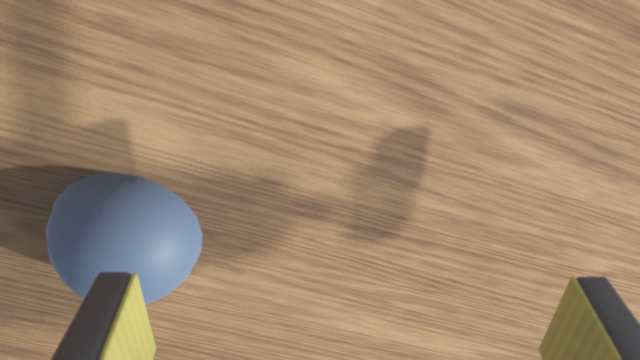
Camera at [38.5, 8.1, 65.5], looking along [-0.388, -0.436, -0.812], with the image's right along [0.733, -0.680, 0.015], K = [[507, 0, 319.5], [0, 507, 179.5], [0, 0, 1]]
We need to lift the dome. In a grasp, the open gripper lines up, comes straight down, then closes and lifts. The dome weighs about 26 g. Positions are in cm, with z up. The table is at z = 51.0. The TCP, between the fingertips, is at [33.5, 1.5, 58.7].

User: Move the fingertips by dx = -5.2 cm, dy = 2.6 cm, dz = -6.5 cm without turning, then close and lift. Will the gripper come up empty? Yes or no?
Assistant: Yes

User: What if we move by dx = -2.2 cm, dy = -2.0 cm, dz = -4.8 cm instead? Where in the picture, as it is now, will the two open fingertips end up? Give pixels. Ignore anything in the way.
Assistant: [200, 252] and [462, 255]

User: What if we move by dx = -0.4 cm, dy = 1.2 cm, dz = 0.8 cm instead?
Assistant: [67, 324] and [520, 327]

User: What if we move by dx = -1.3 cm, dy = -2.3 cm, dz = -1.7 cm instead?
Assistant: [207, 323] and [525, 325]

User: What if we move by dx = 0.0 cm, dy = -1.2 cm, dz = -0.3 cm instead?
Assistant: [196, 325] and [572, 328]
